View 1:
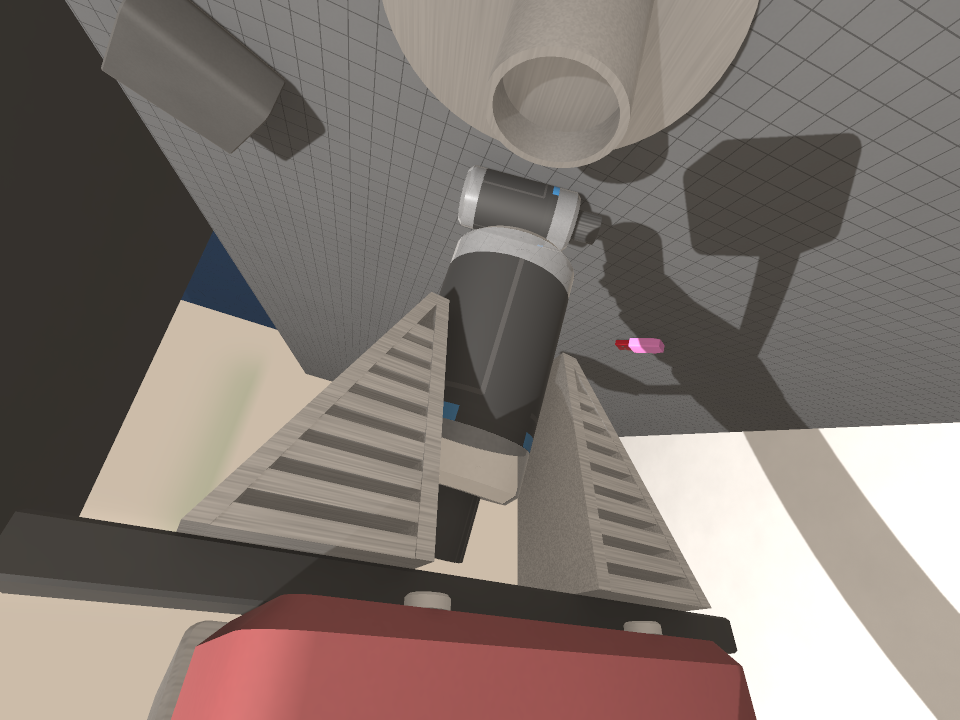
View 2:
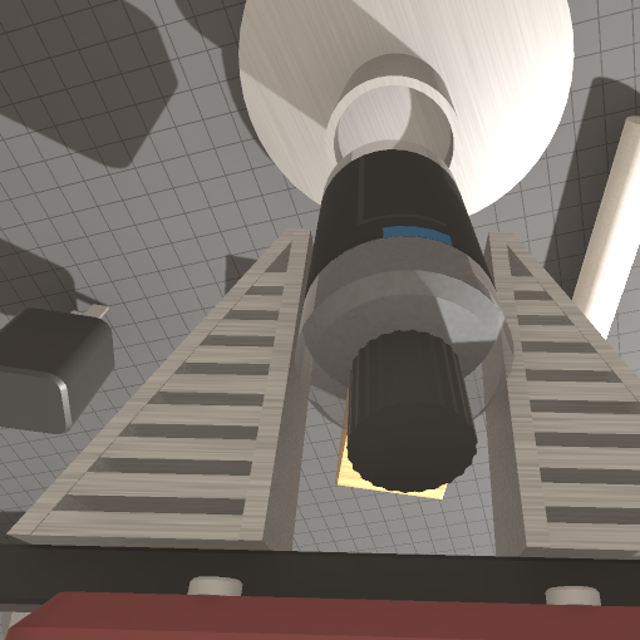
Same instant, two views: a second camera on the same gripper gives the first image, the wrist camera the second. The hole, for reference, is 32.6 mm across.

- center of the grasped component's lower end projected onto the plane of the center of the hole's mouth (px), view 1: (553, 117)
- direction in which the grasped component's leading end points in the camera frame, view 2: [-0.03, -0.51, 0.86]
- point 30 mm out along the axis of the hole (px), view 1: (528, 216)
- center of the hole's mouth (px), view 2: (393, 147)
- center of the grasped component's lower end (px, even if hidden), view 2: (390, 203)
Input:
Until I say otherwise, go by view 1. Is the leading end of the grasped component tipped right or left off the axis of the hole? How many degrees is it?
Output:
right, 1.9°
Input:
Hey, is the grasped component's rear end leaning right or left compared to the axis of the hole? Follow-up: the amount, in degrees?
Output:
left, 1.9°
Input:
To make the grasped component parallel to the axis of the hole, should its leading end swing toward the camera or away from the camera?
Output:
toward
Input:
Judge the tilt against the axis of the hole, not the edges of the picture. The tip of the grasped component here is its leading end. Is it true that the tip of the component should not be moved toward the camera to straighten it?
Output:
No
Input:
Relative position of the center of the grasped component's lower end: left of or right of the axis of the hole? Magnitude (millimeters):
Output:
0 mm
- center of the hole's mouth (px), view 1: (554, 116)
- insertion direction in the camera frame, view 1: [0.25, -0.93, 0.26]
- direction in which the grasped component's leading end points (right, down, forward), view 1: [0.28, -0.91, 0.31]
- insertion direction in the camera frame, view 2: [0.02, -0.48, 0.87]
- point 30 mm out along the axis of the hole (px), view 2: (391, 185)
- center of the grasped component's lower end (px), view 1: (516, 259)
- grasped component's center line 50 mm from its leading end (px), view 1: (451, 470)
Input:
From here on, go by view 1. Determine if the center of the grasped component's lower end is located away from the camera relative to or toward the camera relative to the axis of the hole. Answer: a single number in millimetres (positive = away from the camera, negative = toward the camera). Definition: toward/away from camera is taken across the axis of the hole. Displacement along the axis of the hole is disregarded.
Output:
0
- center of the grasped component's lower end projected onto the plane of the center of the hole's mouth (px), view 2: (393, 146)
